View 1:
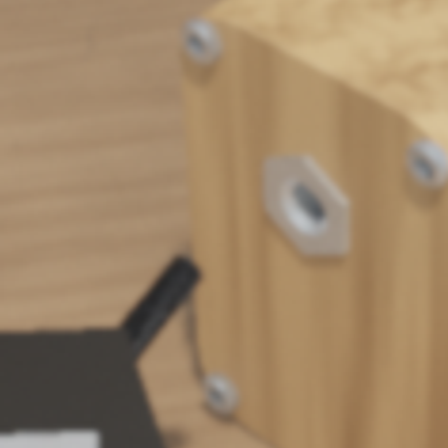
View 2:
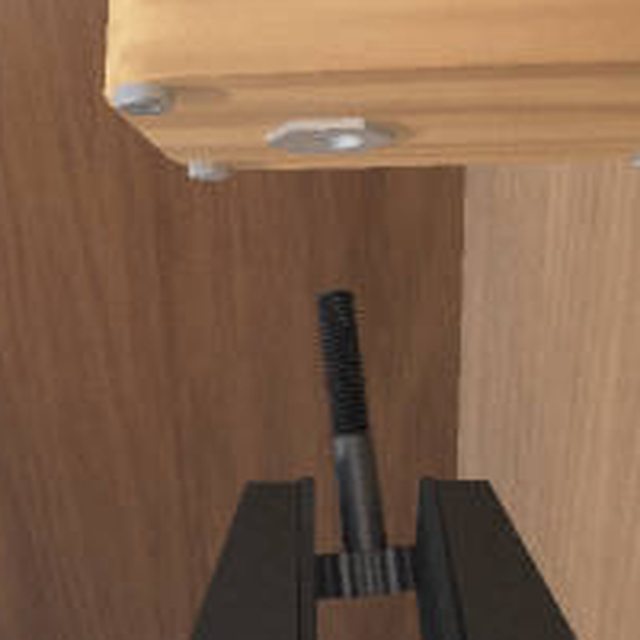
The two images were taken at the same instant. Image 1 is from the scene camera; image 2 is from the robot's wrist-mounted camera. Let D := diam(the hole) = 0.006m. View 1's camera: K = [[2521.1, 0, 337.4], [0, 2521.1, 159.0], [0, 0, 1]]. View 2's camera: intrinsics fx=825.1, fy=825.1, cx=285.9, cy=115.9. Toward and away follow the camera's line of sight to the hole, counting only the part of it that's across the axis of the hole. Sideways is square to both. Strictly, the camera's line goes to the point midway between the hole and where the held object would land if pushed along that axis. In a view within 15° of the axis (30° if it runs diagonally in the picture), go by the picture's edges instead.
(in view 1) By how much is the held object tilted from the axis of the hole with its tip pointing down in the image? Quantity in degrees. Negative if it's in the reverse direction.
-13
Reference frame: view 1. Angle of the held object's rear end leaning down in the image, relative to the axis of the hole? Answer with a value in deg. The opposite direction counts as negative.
13
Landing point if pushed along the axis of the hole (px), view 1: x=286, y=198
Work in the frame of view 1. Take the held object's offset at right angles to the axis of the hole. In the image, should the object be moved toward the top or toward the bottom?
Bottom
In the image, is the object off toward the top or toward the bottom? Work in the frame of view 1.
Top
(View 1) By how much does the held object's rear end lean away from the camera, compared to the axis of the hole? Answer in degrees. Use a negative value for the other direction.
-3
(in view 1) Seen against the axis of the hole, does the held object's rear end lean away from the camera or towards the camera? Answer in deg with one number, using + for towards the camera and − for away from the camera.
3
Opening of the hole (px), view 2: x=329, y=142
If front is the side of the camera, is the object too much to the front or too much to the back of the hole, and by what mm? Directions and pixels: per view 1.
Too much to the back, 2.0 mm.
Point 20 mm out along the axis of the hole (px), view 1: x=198, y=283
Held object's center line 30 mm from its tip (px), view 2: x=368, y=568
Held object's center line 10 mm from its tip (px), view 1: x=146, y=320
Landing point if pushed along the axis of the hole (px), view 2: x=331, y=147
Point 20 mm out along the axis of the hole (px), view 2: x=333, y=304
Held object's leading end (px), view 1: x=187, y=268
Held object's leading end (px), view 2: x=334, y=294
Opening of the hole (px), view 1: x=303, y=207
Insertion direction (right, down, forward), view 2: [-0.01, -0.97, 0.25]
